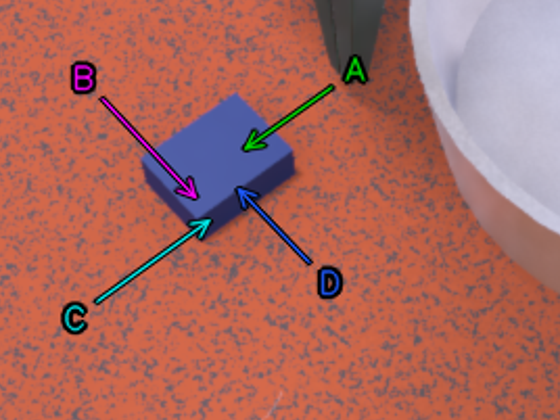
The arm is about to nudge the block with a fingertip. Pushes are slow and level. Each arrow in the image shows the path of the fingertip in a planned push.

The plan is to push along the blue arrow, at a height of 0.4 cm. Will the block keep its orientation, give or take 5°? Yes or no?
Yes
